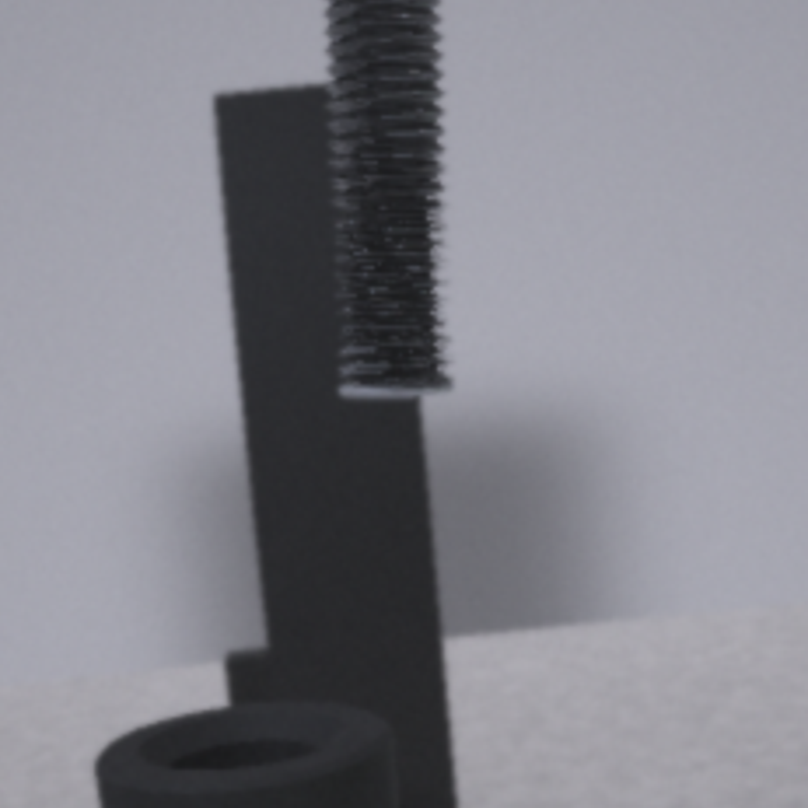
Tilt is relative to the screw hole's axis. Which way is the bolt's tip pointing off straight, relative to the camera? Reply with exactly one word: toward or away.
away

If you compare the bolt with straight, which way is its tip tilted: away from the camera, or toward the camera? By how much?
Away from the camera, 3.1 degrees

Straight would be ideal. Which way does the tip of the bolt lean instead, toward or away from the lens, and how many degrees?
Away from the lens, 3.1°

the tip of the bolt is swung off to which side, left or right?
left

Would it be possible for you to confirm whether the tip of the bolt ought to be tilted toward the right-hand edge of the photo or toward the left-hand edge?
It ought to be tilted toward the right-hand edge.

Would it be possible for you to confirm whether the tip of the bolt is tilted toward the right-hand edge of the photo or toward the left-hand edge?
It is tilted toward the left-hand edge.

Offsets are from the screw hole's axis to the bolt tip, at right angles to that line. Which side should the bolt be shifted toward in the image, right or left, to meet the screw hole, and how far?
Left, 11.3 mm

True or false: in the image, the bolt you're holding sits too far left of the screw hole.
False

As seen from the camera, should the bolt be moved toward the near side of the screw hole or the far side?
near

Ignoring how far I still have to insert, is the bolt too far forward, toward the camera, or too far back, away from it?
It's too far back.
